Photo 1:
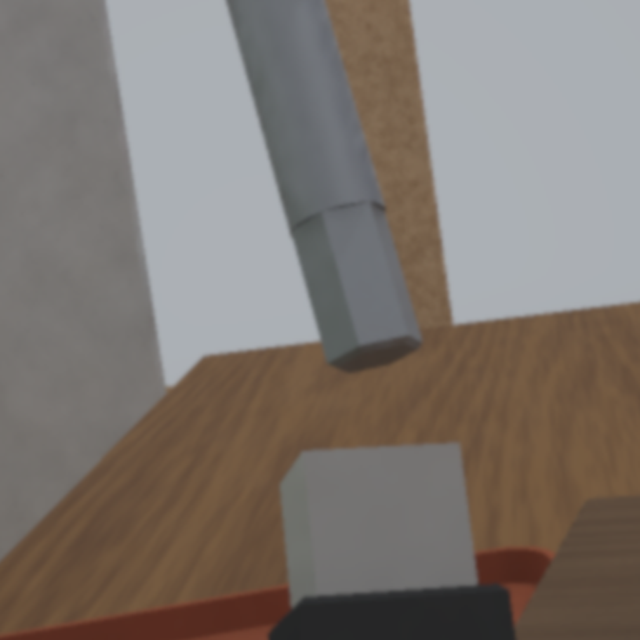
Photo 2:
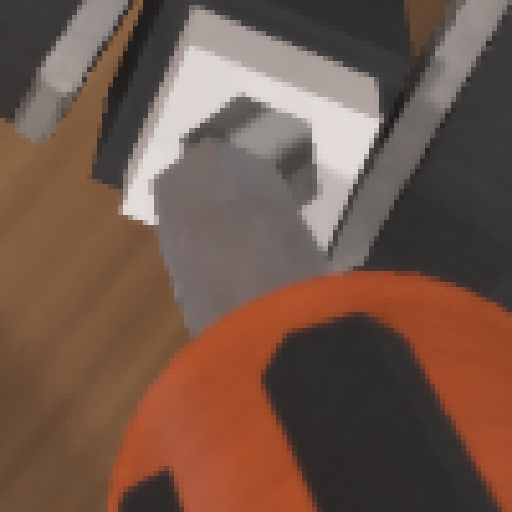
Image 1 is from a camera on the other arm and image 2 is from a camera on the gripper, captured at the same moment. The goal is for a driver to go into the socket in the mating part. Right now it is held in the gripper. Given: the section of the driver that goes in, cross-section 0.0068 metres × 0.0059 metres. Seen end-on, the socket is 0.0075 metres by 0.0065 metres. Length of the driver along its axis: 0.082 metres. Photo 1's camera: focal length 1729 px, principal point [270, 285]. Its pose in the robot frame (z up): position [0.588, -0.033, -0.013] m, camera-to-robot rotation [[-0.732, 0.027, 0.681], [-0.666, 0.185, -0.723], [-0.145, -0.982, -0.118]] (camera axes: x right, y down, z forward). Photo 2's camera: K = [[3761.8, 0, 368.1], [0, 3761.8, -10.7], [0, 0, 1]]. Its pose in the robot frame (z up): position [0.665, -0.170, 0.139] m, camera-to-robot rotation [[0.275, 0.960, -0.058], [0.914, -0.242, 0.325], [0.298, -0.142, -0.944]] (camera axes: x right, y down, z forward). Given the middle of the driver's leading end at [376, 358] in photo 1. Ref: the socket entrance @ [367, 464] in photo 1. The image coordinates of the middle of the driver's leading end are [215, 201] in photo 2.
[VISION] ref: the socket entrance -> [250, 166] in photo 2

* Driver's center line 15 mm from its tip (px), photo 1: [319, 156]
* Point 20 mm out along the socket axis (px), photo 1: [335, 181]
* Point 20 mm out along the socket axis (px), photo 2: [246, 280]
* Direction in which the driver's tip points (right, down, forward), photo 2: [-0.18, -0.25, 0.95]
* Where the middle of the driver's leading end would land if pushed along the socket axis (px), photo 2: [217, 162]
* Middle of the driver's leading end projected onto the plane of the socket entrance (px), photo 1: [389, 464]
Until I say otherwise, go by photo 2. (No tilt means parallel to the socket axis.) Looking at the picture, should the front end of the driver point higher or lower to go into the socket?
lower
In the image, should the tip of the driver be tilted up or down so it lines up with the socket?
down
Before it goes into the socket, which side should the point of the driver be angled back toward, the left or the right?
It should be angled back toward the right.
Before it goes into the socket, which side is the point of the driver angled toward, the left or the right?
It's angled toward the left.
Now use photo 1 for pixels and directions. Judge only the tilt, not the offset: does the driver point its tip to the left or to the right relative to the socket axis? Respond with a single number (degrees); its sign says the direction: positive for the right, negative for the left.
9
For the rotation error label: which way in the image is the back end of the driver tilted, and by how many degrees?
Left, 9°
